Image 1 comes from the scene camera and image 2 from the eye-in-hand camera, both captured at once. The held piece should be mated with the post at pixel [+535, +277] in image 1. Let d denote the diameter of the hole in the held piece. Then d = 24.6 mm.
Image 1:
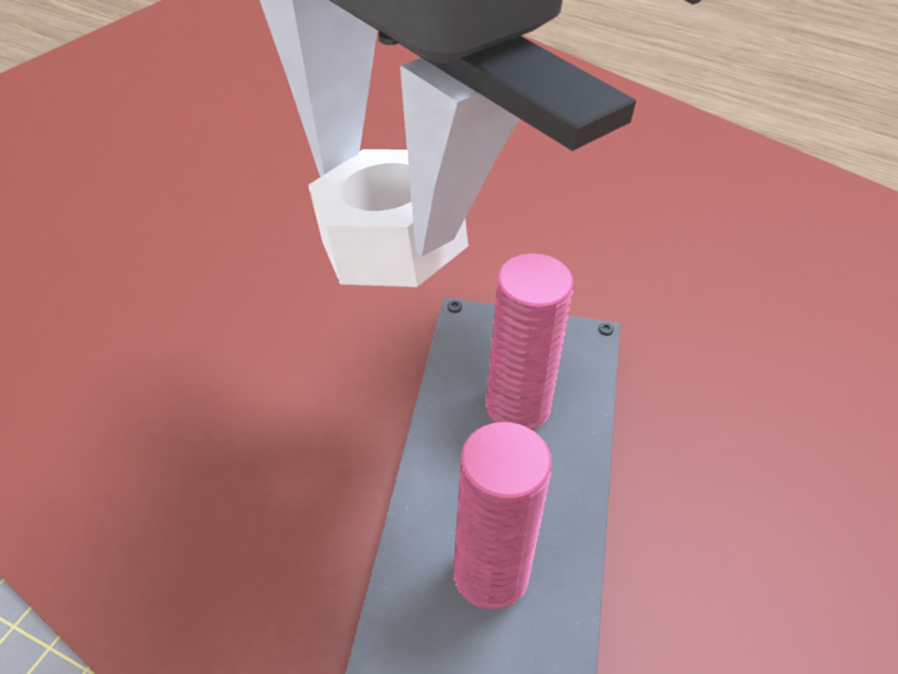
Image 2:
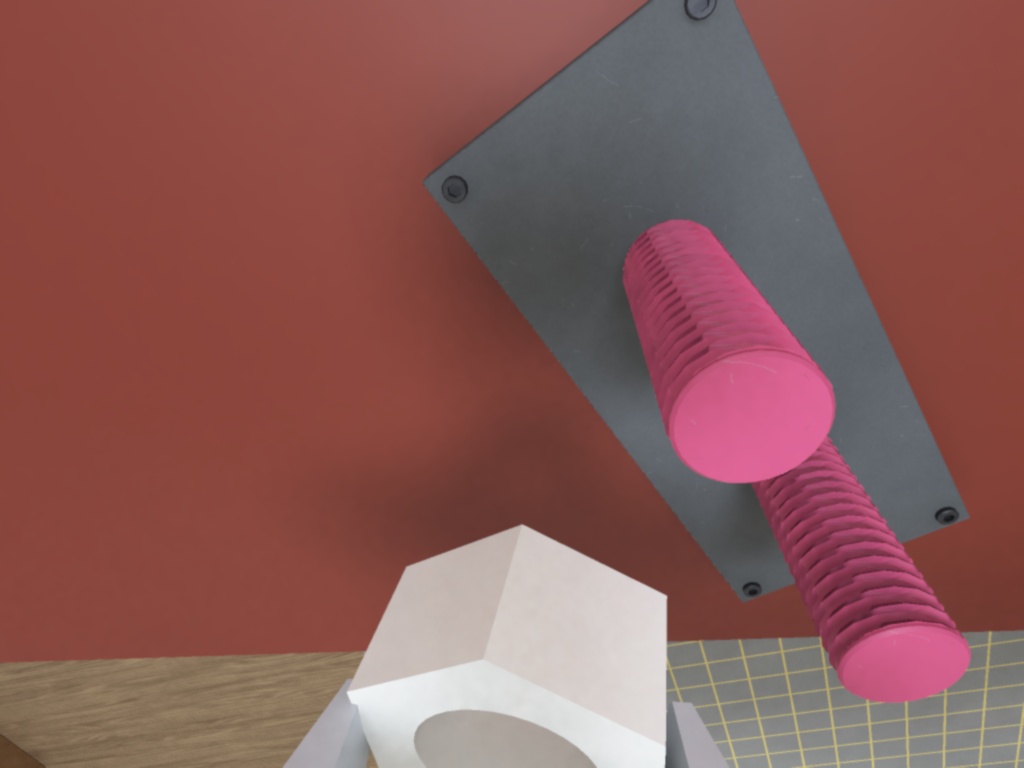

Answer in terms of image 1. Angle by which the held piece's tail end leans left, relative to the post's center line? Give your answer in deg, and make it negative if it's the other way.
8

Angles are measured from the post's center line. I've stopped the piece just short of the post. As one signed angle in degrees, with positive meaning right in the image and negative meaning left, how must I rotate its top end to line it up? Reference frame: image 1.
8°

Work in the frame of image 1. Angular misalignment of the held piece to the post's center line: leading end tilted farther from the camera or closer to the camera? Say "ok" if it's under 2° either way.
closer

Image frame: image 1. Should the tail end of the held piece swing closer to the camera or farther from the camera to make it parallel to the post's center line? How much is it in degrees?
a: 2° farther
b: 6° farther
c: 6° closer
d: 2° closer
c
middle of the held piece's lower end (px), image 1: [394, 245]
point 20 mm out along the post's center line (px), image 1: [542, 228]
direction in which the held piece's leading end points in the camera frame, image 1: [0.10, 0.74, 0.67]
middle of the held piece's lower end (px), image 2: [536, 627]
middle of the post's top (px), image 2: [751, 424]
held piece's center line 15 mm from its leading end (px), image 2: [515, 724]
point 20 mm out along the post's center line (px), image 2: [802, 524]
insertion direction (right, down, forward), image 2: [0.06, -0.51, 0.86]
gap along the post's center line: 0.0123 m
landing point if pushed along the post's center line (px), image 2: [537, 566]
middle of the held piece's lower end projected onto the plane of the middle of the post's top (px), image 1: [395, 274]
